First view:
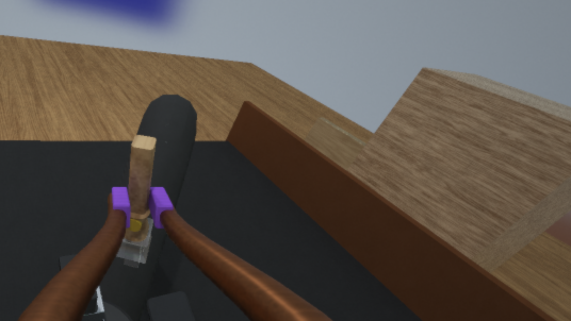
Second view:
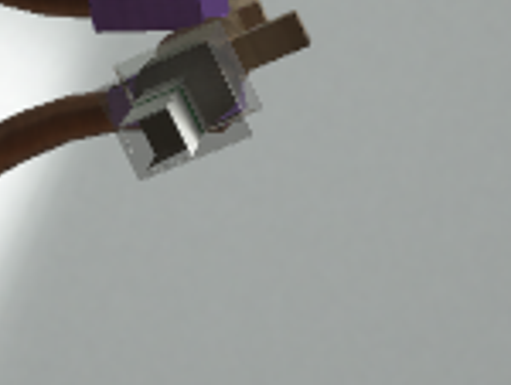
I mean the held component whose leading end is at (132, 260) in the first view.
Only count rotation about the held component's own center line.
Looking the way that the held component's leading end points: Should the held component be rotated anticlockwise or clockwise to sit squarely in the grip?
anticlockwise

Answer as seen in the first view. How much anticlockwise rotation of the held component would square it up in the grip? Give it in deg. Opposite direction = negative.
16

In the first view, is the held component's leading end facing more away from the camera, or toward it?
away

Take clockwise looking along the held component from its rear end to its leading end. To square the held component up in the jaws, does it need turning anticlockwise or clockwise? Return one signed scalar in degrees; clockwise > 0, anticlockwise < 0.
-16
